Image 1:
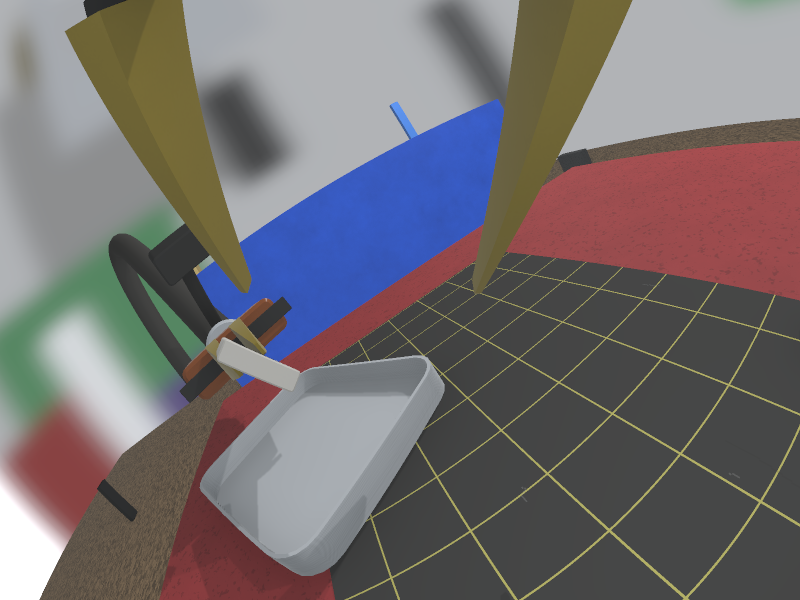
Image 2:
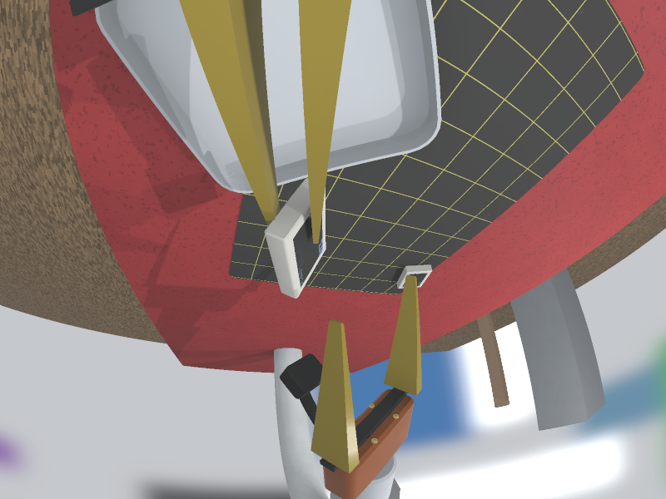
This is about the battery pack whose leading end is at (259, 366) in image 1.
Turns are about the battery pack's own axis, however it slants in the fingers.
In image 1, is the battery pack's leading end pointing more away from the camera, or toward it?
Toward
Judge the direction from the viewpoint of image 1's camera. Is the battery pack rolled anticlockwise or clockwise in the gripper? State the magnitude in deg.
Anticlockwise, 25°
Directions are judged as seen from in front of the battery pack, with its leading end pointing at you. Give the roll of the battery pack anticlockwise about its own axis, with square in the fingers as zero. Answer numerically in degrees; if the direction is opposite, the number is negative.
+25
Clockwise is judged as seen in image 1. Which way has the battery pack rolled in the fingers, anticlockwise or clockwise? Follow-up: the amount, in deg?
Anticlockwise, 25°
